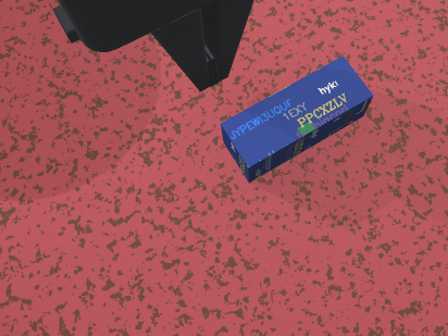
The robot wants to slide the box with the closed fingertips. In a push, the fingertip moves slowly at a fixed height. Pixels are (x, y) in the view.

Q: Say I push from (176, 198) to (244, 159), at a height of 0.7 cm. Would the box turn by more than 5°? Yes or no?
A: No
